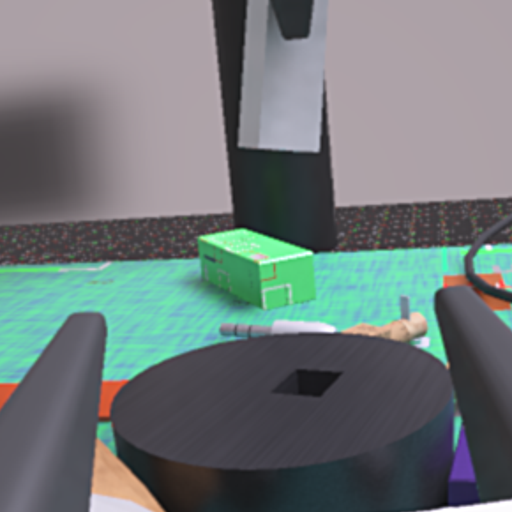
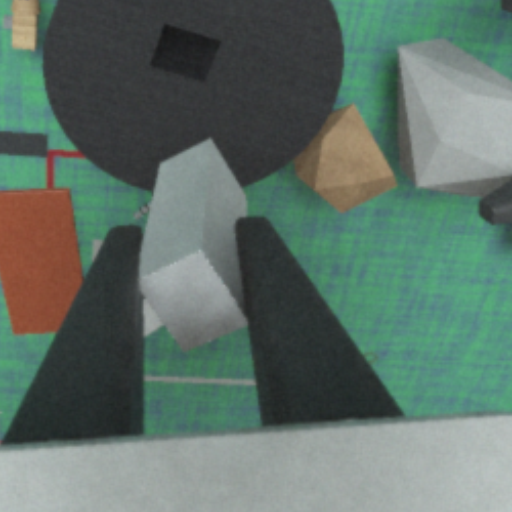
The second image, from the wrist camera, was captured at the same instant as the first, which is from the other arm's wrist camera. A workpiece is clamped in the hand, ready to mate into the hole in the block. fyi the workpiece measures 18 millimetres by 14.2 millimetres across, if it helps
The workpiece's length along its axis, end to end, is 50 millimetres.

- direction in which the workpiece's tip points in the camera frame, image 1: [-0.06, 0.99, 0.08]

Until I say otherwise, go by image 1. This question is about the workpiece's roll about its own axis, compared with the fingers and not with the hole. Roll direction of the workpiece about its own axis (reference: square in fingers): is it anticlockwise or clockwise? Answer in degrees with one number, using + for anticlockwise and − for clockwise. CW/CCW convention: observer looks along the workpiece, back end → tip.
27

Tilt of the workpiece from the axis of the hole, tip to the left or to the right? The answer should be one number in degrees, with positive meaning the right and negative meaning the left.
-9
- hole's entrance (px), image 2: (185,53)

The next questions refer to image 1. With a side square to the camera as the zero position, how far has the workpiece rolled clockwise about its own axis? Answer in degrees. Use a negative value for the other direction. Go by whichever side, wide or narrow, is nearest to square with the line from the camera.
-25
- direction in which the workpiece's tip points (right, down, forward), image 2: [0.07, -0.40, 0.92]
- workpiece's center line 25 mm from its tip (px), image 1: (283,59)
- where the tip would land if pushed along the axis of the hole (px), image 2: (191,60)
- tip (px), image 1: (278,149)
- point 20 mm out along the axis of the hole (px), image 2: (187,80)
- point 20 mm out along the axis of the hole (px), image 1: (302,318)
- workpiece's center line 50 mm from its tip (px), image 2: (192,302)
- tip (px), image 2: (203,179)

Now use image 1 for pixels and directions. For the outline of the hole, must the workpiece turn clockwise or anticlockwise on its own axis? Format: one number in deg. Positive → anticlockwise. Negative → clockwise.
40

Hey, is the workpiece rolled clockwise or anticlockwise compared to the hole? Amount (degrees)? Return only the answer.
clockwise, 40 degrees

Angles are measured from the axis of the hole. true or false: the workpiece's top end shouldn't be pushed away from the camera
true
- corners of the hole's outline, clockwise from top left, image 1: (269,392), (296,368), (344,372), (320,397)

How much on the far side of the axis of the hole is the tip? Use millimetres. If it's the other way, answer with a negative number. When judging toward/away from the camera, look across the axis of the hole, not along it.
-1.7

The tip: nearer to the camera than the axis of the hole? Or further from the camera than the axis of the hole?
nearer
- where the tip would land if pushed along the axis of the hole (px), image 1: (299,385)
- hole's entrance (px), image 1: (307,382)

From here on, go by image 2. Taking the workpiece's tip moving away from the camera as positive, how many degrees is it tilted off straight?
9°

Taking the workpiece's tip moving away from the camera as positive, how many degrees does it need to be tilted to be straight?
-9°
